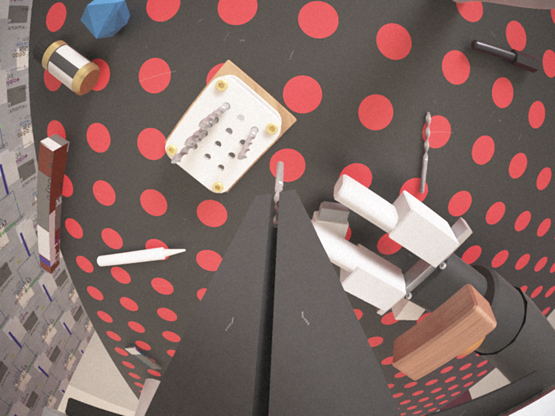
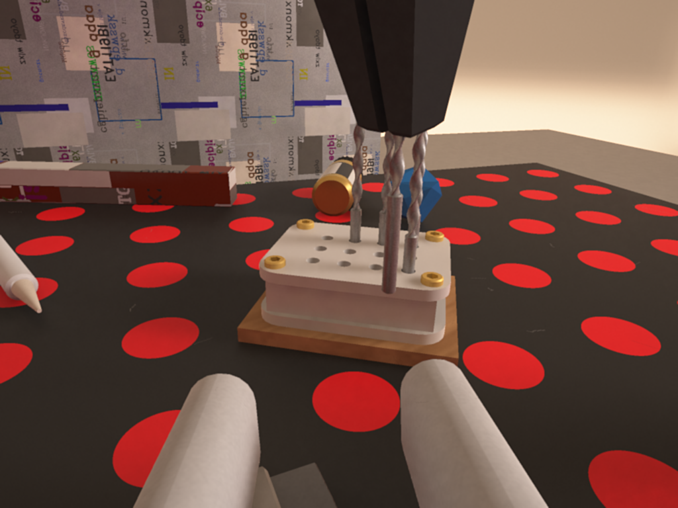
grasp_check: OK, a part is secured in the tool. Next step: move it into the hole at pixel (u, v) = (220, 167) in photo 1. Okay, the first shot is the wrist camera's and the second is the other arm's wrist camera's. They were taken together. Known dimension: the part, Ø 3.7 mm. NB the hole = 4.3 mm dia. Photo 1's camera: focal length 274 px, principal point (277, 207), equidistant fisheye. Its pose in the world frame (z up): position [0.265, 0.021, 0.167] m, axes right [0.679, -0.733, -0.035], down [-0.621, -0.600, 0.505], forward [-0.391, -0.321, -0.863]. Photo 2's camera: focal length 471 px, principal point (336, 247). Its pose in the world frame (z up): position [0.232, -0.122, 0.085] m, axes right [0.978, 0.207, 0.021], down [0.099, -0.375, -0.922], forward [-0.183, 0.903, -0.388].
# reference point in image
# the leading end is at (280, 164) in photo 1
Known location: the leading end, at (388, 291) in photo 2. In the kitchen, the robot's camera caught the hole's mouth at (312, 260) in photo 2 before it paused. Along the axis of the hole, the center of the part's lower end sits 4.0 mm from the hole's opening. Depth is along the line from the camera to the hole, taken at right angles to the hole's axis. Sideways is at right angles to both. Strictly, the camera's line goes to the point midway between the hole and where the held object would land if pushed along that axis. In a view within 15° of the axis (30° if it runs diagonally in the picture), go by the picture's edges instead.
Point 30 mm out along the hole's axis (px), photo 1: (207, 191)
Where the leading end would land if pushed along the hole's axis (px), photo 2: (387, 304)
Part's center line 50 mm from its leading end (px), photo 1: (277, 213)
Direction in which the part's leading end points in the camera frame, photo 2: [-0.02, 0.92, 0.40]

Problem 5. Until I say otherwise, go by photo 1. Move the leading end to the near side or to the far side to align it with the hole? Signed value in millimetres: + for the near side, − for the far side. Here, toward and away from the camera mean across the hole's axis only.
-15

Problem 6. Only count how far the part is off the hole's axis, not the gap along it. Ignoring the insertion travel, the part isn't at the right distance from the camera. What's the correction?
Move it farther from the camera.
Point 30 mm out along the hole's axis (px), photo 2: (313, 166)
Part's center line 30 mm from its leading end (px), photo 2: (396, 178)
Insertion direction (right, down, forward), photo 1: [0.04, -0.50, 0.86]
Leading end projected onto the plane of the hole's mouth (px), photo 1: (280, 161)
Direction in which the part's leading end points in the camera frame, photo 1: [0.03, -0.51, 0.86]

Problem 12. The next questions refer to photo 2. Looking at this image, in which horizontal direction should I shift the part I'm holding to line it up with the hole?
To the left.

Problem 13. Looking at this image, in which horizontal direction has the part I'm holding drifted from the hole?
To the right.
